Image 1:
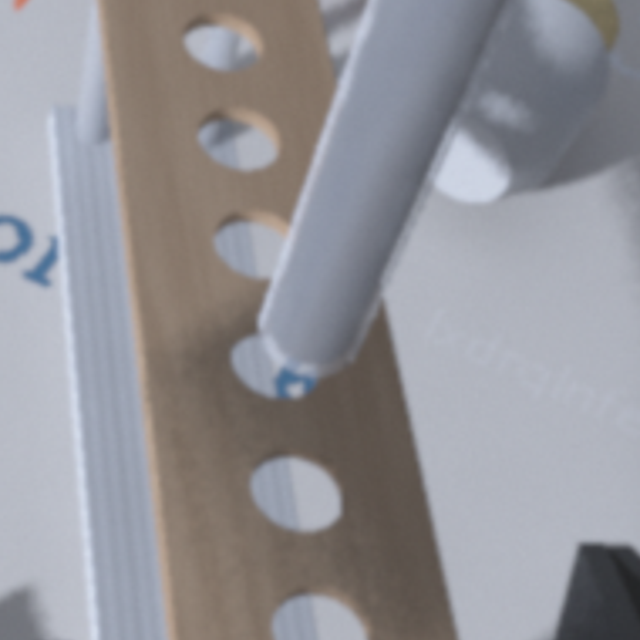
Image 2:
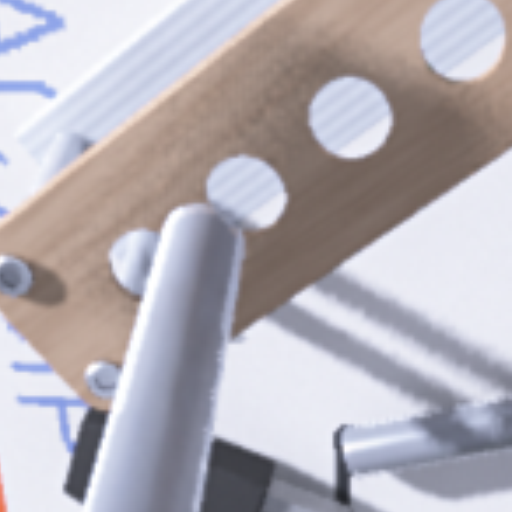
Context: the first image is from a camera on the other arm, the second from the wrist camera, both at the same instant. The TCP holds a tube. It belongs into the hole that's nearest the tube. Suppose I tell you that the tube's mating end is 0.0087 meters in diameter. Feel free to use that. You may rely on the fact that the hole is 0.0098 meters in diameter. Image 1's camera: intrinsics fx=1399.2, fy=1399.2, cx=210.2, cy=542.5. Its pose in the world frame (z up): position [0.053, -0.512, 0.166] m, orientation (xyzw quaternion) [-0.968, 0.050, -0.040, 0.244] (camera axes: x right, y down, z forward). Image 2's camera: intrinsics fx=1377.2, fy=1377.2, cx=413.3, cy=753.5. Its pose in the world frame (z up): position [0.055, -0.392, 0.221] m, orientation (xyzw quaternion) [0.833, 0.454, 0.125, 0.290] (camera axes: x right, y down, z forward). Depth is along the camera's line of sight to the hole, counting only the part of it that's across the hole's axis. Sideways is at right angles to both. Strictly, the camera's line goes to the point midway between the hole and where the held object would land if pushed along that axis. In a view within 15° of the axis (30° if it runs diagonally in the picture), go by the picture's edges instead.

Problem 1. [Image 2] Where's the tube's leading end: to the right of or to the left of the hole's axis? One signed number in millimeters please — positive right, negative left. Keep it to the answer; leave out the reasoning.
-3.5
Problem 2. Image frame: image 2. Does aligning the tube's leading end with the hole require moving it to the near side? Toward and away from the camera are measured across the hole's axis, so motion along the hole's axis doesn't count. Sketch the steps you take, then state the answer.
Image 2: leading end at (204, 240), hole at (245, 197)
Image 1: leading end at (307, 338), hole at (299, 488)
Let g be the gap along the axis, d the offset away from image 2's camera, and s the offset to the right in image 2
s ≈ -3.5 mm
In image 2 it looks 5.3 mm out along the axis: 0.37 g + 0.93 d + 0.02 s = 5.3
In image 1 it looks 11.9 mm out along the axis: 0.57 g - 0.3 d + 0.77 s = 11.9
Solving: g = 23.7 mm, d = -3.6 mm
Answer: no
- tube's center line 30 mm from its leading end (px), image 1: (415, 66)
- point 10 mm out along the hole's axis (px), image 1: (324, 433)
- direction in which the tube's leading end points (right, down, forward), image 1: [-0.18, 0.48, 0.86]
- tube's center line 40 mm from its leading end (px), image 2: (161, 429)
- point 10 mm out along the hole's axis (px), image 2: (239, 230)
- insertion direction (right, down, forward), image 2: [-0.02, -0.68, 0.73]
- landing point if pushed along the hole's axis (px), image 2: (222, 159)
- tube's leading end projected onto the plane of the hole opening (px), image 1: (249, 483)
